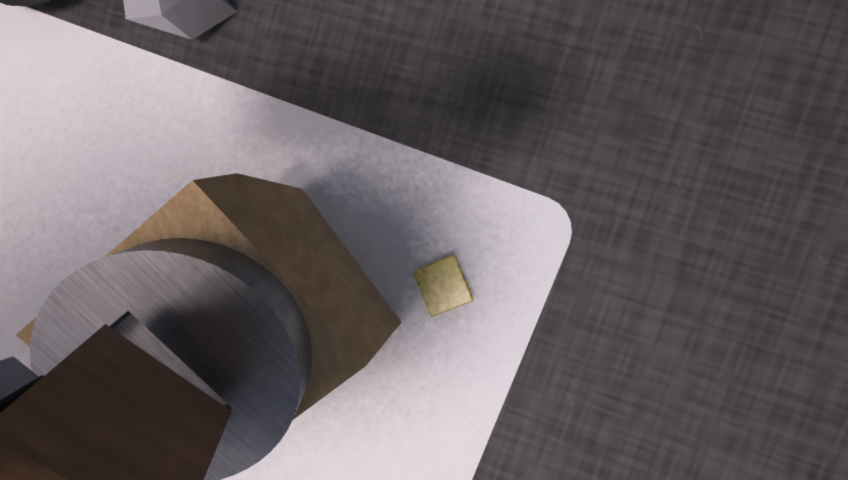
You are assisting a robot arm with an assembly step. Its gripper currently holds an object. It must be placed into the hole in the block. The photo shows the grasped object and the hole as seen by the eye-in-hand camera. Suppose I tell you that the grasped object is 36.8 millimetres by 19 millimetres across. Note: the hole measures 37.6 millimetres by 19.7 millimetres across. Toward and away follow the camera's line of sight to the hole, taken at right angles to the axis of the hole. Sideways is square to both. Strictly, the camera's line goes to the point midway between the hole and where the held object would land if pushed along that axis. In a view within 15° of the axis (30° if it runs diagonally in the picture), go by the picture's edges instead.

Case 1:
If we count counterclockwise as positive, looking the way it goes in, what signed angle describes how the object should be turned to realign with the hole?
-2°
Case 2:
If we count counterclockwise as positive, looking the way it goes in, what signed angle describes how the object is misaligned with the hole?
2°
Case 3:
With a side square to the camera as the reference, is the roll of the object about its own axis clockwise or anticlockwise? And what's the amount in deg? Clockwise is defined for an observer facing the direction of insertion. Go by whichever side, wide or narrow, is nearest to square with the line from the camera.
11° clockwise
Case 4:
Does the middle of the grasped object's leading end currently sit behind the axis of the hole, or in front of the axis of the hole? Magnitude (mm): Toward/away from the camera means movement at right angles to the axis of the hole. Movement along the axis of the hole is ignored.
3 mm in front
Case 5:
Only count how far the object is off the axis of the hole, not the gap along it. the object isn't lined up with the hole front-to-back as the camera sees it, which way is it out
forward, toward the camera
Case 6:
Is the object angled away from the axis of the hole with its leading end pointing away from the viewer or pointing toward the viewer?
away
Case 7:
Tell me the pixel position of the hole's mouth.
(156, 382)
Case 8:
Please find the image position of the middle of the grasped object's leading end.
(147, 391)
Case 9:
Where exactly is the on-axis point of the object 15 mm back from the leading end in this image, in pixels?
(113, 438)
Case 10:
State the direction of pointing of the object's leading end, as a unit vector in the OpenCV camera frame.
[-0.16, -0.31, 0.94]
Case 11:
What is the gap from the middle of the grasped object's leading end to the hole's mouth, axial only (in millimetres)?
7
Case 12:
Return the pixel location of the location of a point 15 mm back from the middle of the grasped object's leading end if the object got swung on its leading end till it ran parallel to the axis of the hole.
(102, 433)
